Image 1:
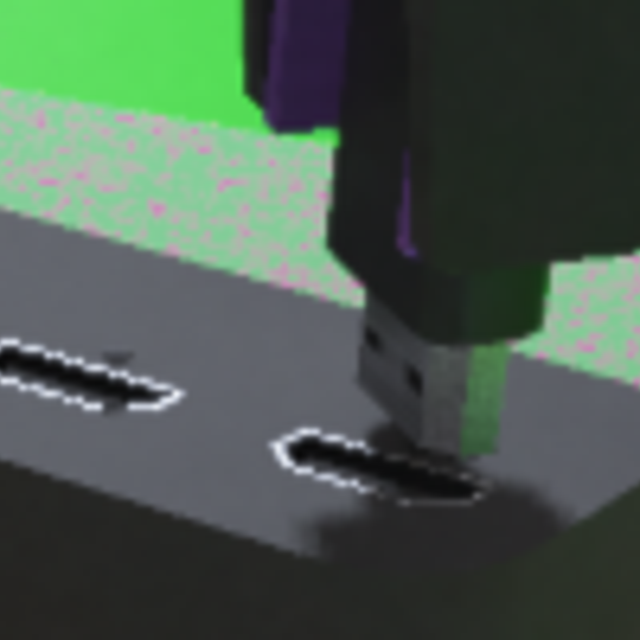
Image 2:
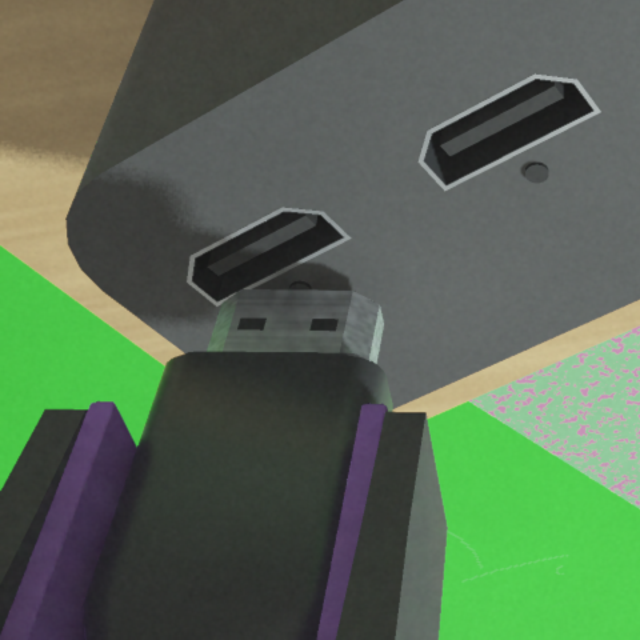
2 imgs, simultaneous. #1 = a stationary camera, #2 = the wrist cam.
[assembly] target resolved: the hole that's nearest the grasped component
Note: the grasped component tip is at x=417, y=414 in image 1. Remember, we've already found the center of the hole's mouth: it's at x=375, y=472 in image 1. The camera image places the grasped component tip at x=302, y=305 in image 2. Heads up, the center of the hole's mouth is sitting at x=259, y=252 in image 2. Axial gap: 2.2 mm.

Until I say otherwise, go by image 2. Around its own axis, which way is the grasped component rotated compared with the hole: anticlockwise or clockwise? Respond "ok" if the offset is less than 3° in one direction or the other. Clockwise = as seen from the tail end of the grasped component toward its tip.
Clockwise
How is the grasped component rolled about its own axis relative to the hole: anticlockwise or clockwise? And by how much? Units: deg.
Clockwise, 30°
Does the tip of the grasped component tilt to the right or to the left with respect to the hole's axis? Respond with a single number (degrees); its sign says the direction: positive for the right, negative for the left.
3
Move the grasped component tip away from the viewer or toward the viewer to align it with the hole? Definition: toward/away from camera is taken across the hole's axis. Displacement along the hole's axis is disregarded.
Toward
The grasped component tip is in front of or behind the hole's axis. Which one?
Behind
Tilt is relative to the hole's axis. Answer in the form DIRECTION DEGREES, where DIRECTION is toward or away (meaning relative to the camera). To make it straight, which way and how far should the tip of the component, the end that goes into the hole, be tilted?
away 3
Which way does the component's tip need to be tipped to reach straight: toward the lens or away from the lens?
Away from the lens, by 3°.
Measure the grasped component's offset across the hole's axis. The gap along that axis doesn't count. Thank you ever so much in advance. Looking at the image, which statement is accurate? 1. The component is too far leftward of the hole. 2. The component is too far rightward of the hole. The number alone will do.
2
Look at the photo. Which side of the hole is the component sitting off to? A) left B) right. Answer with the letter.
B
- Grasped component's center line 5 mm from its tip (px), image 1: x=425, y=346
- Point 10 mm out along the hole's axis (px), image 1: x=381, y=331
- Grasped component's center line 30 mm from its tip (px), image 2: x=224, y=613
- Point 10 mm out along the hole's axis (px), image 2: x=241, y=336
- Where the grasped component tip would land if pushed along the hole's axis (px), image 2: x=305, y=287
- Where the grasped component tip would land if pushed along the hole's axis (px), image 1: x=415, y=444
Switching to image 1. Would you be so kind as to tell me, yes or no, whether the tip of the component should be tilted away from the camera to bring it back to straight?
No
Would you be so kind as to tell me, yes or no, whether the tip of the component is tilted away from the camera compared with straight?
Yes
